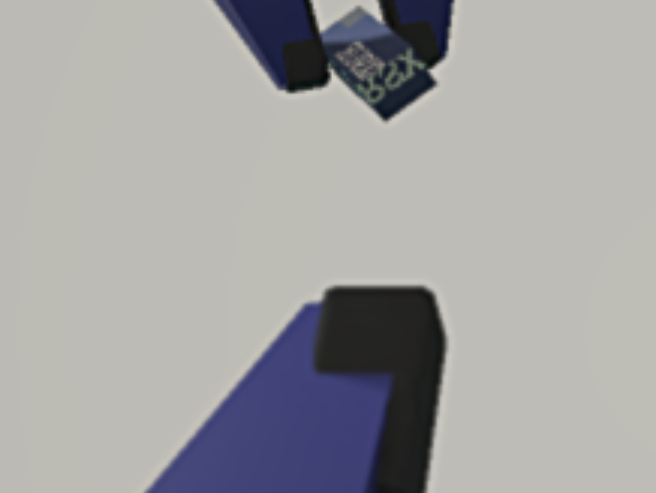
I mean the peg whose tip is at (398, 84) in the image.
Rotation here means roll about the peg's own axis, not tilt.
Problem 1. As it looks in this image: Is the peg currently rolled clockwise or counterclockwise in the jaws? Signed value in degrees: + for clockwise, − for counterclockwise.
-26
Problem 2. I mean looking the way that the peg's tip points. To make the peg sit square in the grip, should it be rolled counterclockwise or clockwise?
Counterclockwise
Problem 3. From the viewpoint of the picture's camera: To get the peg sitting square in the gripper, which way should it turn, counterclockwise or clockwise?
Clockwise
